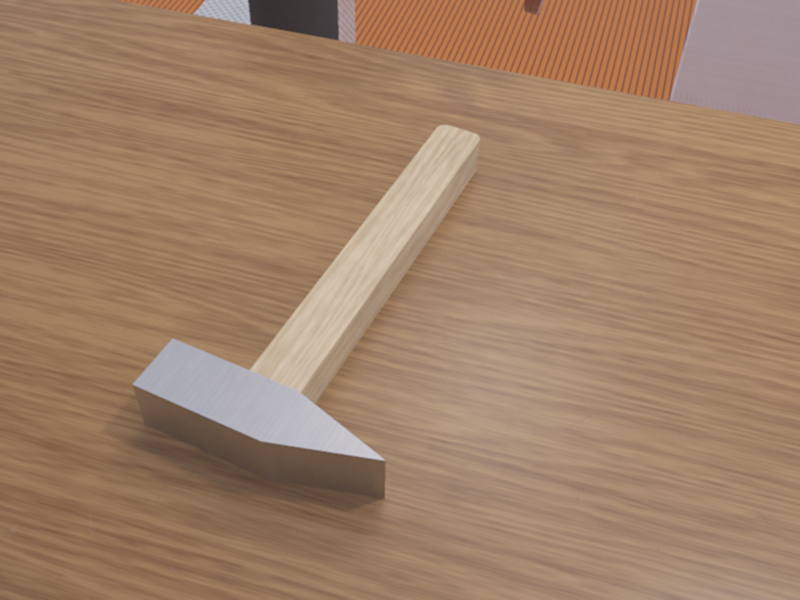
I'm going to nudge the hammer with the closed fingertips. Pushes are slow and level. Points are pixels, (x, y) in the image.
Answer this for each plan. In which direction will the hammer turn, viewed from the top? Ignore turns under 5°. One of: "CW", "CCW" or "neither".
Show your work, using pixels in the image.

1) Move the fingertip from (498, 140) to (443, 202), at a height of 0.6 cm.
Center of mass: (262, 398)
Looking along the push, its line passes 0.1 cm right of the center of mass.
That leaves almost no lever to turn it.
Answer: neither
